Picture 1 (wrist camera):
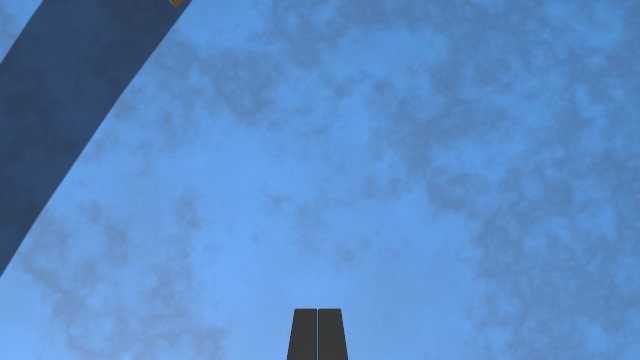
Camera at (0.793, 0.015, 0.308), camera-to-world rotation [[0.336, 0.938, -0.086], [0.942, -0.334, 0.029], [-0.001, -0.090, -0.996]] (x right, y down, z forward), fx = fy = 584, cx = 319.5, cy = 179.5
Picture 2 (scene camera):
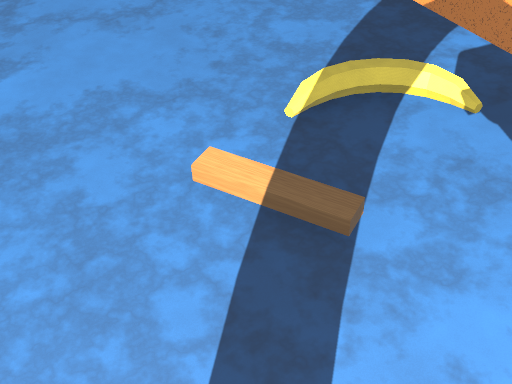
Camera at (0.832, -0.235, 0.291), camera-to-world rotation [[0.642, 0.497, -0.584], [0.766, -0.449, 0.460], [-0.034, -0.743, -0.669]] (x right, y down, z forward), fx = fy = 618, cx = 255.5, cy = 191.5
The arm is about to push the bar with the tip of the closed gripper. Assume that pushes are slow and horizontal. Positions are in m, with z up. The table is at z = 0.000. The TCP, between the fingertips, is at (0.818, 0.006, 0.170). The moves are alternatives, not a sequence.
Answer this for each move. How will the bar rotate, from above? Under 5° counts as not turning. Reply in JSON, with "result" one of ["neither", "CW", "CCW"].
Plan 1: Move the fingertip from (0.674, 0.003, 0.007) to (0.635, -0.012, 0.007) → {"result": "neither"}
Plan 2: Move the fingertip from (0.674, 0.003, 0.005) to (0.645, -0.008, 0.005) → {"result": "neither"}
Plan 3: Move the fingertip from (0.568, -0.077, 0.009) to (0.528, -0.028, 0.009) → {"result": "CW"}
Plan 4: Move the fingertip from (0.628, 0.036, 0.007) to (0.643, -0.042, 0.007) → {"result": "CW"}
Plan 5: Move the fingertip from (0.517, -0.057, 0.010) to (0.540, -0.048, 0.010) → {"result": "neither"}
